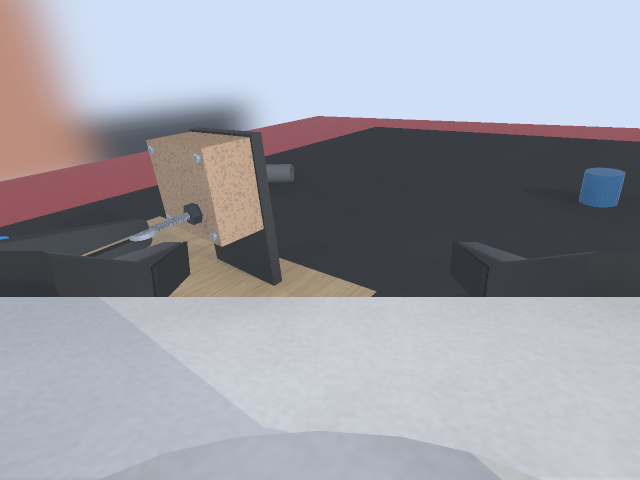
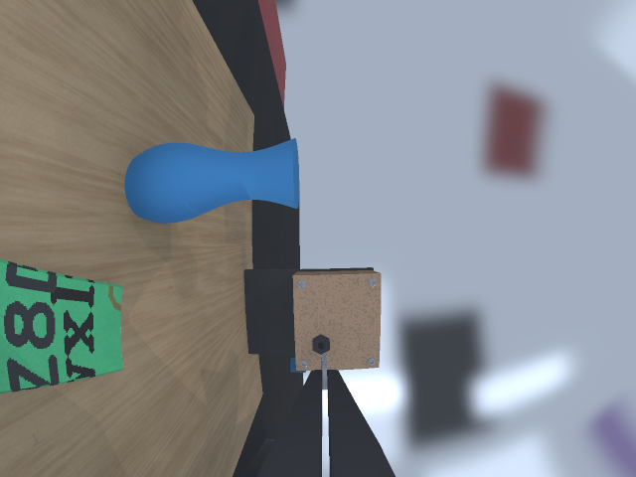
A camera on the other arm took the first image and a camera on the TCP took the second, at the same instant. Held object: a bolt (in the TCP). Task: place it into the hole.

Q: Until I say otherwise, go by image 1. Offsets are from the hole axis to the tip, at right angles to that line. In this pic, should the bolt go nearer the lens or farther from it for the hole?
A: Farther

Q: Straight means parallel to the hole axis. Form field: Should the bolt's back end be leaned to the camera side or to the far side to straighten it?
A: The back end should be leaned 4° to the far side.

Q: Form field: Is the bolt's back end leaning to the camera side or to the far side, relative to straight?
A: The back end leans 4° to the camera side.

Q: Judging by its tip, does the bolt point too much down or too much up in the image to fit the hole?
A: up

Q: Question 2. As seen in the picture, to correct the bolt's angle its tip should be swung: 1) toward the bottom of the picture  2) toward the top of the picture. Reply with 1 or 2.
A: 1
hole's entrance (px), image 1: (188, 215)
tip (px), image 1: (187, 215)
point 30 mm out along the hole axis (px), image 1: (135, 233)
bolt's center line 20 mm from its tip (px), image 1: (154, 228)
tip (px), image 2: (324, 355)
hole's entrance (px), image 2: (321, 346)
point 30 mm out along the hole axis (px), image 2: (321, 366)
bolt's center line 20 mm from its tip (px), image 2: (324, 371)
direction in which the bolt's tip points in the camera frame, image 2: [0.02, -0.02, 1.00]
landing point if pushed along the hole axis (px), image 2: (324, 354)
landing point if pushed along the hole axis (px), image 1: (192, 214)
